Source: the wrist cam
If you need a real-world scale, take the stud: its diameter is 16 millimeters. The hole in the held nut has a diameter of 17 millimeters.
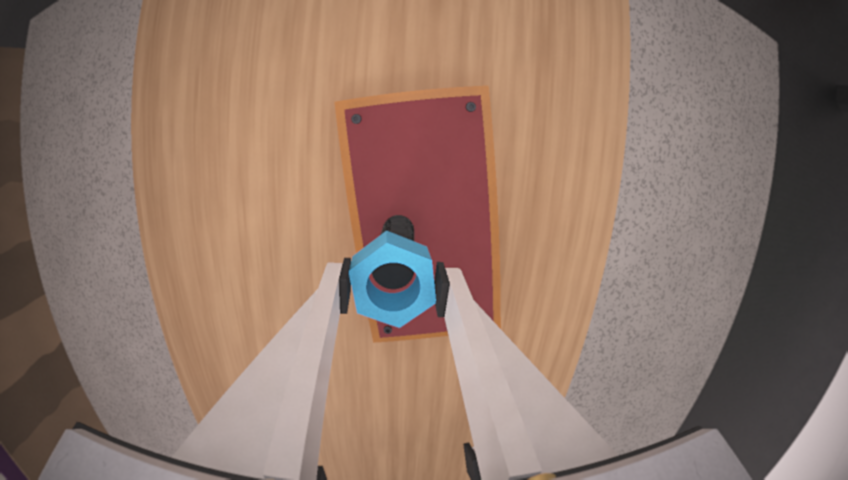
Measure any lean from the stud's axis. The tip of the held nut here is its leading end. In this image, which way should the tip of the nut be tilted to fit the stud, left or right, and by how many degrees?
Right, 4 degrees
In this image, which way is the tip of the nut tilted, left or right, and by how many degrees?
Left, 4 degrees
